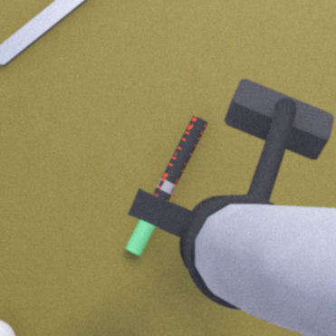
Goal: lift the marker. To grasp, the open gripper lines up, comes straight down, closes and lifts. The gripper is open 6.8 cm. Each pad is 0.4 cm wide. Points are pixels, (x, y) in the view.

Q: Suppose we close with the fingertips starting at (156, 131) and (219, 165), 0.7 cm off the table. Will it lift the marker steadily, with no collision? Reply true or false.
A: true
